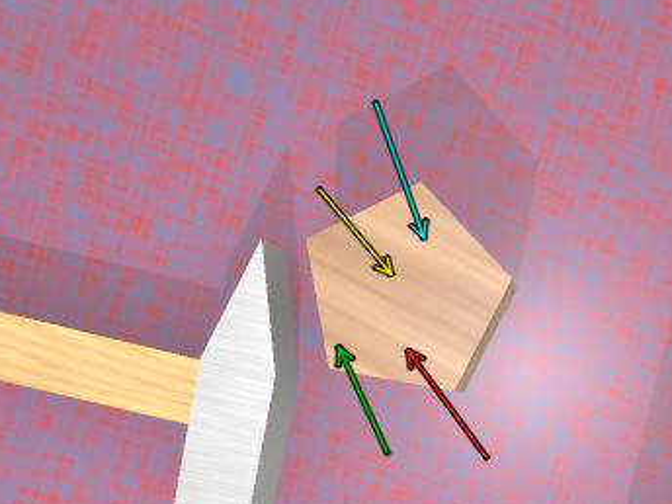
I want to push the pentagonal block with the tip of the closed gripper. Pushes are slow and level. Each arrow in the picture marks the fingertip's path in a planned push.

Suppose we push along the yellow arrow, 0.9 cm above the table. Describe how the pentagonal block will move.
It slides along with almost no turn.
